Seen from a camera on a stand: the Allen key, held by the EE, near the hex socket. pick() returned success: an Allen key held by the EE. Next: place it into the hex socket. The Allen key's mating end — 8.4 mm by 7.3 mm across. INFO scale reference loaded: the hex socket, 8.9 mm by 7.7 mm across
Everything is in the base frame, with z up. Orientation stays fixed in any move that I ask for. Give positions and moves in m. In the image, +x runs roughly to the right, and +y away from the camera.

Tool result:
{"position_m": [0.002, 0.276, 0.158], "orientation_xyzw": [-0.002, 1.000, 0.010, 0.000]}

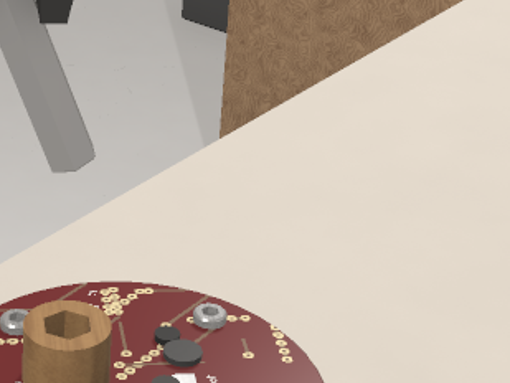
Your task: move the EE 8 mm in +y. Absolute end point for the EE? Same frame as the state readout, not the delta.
[0.002, 0.284, 0.158]
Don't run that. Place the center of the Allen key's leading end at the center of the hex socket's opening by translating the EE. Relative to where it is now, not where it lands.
[0.000, 0.003, -0.033]
